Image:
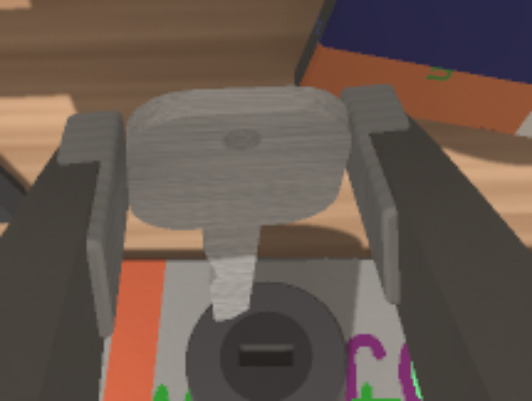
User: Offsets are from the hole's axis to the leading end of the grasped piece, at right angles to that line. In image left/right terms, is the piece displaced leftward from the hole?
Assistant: Yes
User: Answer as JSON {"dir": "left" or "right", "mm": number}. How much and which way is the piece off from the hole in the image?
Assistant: {"dir": "left", "mm": 5}
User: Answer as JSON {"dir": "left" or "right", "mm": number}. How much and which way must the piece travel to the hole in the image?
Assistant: {"dir": "right", "mm": 5}
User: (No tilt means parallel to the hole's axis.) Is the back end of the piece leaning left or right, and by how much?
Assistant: Right, 6°
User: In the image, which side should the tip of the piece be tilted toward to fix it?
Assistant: Right
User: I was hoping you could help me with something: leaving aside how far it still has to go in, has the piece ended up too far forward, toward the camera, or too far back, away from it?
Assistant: back
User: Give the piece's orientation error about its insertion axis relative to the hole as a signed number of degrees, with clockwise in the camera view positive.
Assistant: -7°
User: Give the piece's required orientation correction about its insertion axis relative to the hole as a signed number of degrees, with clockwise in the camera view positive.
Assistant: 7°
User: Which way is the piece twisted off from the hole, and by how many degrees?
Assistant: Counterclockwise, 7°
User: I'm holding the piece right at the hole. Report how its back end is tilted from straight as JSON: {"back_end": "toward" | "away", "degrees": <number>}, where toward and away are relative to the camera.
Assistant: {"back_end": "toward", "degrees": 4}
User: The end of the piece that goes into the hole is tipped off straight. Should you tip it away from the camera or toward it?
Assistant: toward
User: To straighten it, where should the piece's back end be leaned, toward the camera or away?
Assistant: It should be leaned away from the camera.
